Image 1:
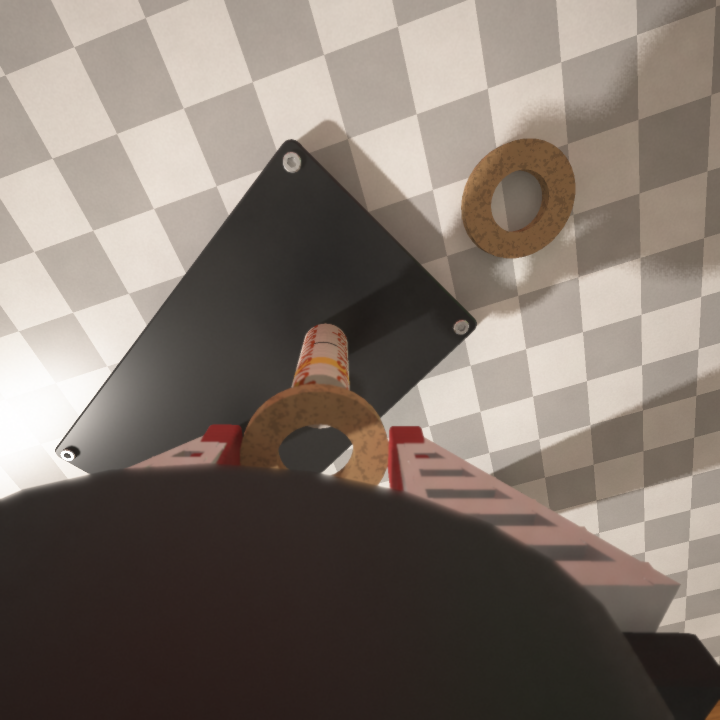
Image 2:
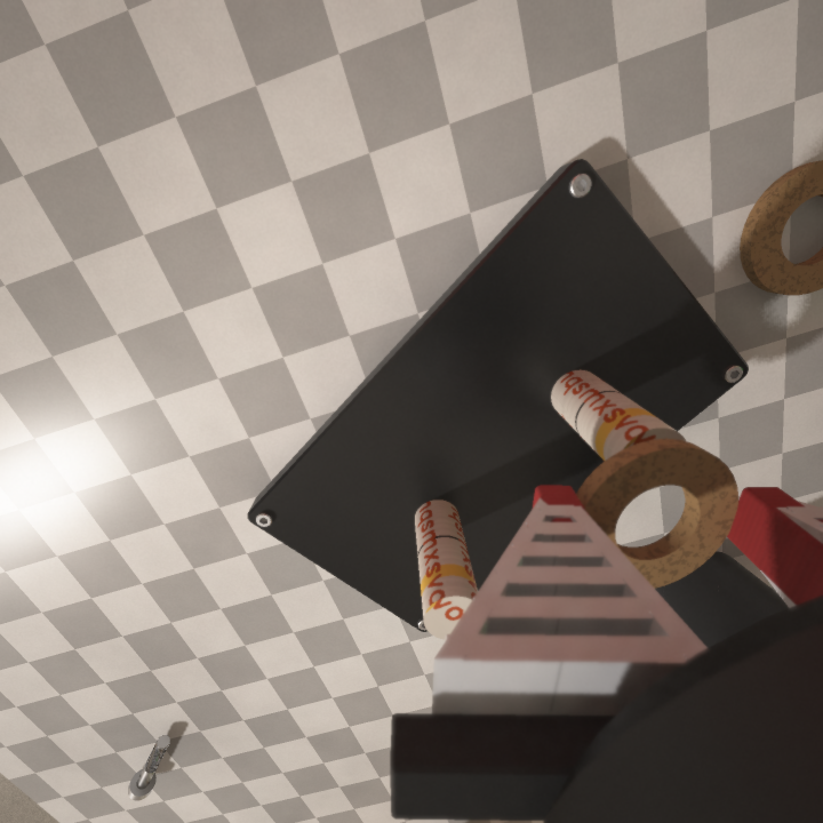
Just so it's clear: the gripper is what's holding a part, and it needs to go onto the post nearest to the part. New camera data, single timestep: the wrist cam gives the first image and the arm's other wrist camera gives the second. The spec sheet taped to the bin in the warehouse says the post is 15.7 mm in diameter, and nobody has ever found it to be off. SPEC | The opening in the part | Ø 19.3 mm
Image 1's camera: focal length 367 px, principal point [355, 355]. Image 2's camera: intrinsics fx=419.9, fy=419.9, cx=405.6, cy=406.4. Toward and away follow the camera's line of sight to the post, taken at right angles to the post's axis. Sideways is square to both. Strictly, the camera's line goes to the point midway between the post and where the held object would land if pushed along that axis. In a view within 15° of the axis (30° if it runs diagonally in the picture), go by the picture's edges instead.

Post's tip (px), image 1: [319, 402]
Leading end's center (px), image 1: [316, 447]
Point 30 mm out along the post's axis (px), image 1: [310, 484]
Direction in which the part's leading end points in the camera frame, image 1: [-0.11, -0.35, 0.93]
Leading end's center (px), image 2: [644, 512]
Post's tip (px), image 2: [653, 459]
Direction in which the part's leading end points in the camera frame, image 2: [-0.11, -0.35, 0.93]
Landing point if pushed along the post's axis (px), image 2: [637, 504]
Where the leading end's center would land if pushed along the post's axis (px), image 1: [316, 440]

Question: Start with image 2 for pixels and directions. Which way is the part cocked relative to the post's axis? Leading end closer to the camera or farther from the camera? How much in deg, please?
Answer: 2° closer

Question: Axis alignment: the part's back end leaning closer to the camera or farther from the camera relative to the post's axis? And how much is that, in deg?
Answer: 2° farther

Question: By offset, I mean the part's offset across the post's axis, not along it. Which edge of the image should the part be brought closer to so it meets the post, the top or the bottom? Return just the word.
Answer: top

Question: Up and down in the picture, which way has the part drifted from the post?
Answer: Down
